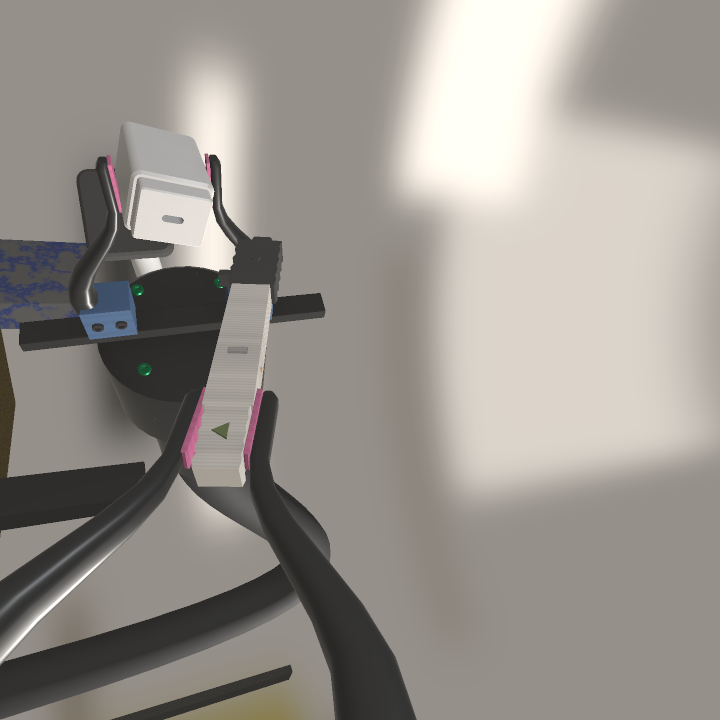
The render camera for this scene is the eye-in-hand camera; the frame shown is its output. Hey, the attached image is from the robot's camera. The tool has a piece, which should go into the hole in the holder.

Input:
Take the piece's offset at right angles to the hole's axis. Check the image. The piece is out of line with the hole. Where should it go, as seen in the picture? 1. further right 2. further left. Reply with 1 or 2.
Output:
2

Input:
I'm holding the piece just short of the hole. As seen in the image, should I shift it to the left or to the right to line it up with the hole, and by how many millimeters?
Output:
To the left, 20.5 mm

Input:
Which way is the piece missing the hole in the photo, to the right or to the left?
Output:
It's missing it to the right.

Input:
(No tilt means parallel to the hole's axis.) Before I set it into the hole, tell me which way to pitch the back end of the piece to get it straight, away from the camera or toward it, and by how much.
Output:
Away from the camera by 3°

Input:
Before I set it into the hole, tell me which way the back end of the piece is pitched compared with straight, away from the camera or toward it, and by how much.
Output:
Toward the camera by 3°

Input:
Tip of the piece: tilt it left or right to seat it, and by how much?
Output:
Left by 20°

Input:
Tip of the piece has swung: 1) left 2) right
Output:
2

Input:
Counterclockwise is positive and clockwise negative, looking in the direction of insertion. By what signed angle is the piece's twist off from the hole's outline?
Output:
+22°
